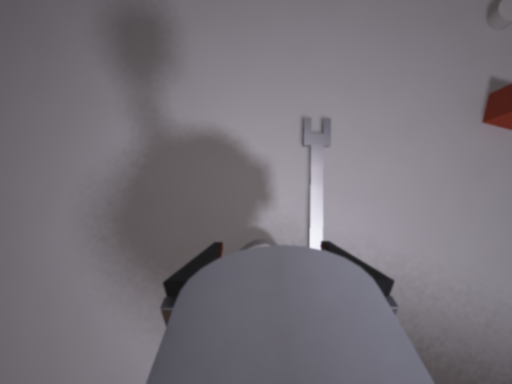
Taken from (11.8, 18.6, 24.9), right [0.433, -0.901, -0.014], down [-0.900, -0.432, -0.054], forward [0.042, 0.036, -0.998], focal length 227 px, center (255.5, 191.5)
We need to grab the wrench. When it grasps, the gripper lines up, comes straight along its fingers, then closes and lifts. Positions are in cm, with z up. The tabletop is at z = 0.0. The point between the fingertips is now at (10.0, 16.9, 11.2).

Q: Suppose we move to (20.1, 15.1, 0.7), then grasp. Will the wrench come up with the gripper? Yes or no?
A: Yes

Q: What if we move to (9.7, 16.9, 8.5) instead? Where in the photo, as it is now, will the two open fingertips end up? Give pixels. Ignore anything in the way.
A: (227, 241) and (308, 240)

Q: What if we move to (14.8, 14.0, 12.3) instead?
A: (303, 192) and (409, 191)

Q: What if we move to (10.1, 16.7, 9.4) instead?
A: (229, 239) and (315, 238)
